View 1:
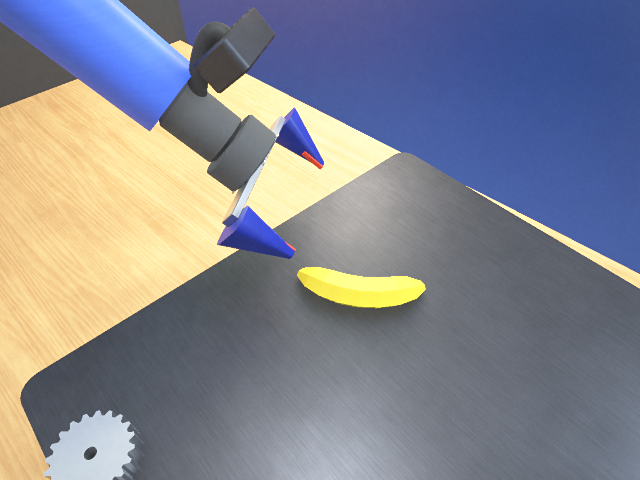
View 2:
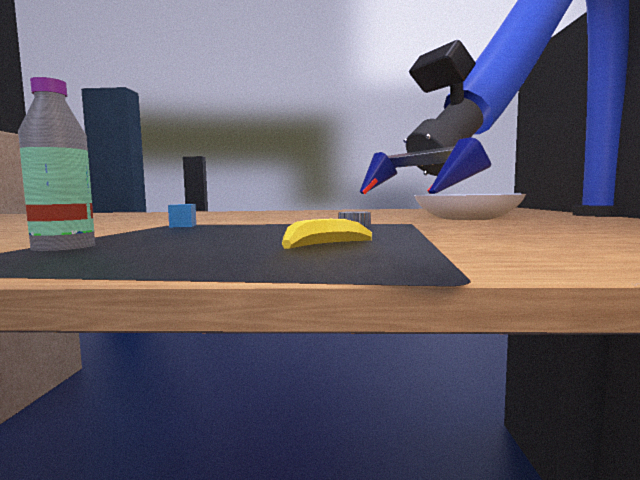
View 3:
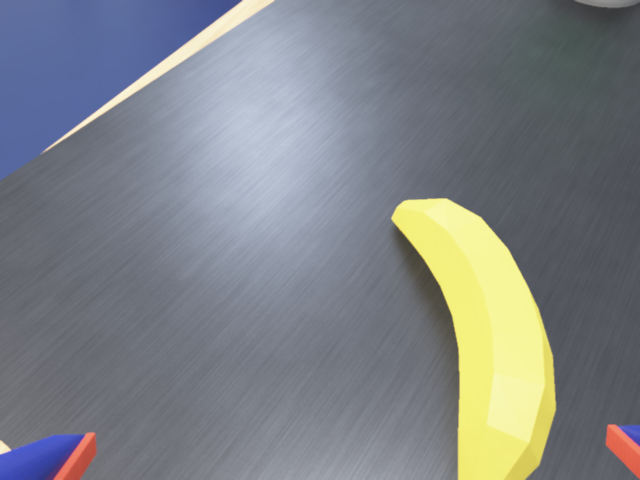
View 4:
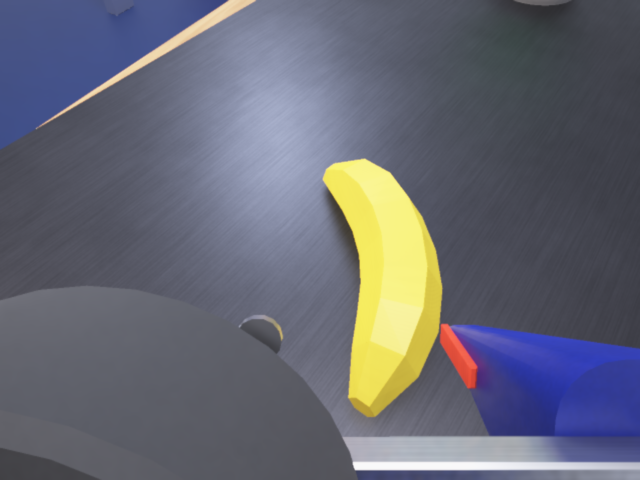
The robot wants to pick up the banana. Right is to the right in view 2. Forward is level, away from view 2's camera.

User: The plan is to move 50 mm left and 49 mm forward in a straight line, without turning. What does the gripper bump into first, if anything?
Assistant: Nothing
